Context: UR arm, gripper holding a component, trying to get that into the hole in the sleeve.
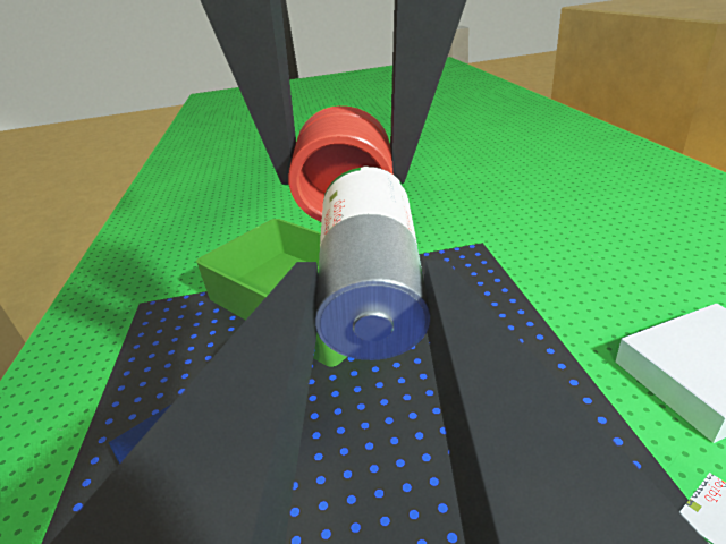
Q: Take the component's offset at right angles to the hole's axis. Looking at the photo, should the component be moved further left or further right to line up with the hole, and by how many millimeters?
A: Further left, 8 mm

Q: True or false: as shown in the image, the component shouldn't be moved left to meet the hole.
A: False

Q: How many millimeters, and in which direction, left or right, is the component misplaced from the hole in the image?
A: 8 mm, right

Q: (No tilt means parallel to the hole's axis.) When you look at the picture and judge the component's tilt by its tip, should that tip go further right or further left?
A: The tip should go further right.
